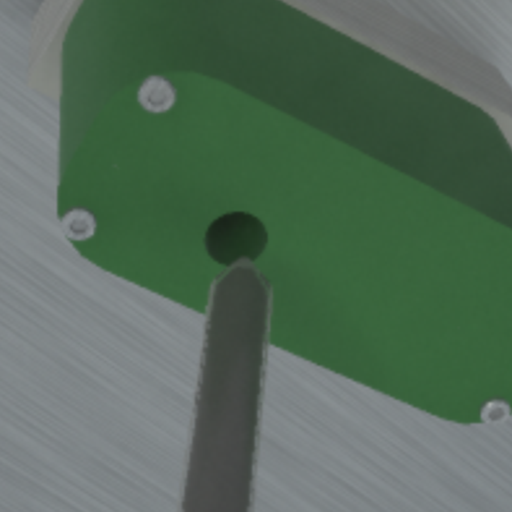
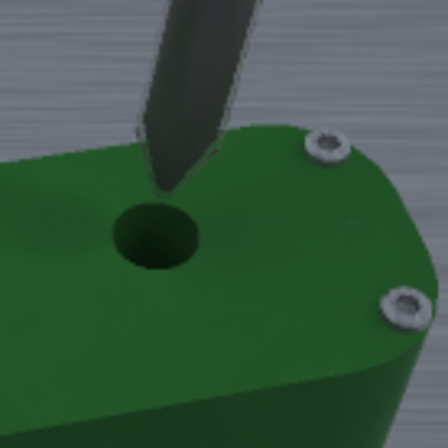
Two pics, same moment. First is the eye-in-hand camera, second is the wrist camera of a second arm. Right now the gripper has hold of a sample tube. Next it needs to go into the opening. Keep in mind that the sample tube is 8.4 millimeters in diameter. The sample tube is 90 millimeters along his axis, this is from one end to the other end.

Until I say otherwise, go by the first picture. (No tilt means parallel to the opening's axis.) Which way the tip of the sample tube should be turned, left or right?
It should be turned to the left.
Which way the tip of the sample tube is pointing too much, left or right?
It points too much to the right.
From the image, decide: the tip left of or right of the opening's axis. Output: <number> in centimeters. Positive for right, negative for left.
+0.05
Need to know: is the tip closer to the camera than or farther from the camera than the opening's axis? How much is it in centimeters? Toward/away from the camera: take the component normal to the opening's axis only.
closer, 0.05 cm
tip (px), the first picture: (244, 263)
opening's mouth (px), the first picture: (236, 239)
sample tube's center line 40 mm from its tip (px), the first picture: (222, 449)
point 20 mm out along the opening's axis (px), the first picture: (251, 318)
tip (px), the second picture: (163, 191)
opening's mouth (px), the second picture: (155, 235)
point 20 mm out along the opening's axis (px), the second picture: (172, 93)
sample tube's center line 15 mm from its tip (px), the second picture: (195, 68)
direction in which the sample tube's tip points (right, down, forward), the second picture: [-0.14, 0.72, 0.68]
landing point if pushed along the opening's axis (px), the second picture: (157, 240)
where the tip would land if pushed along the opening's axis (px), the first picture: (238, 235)
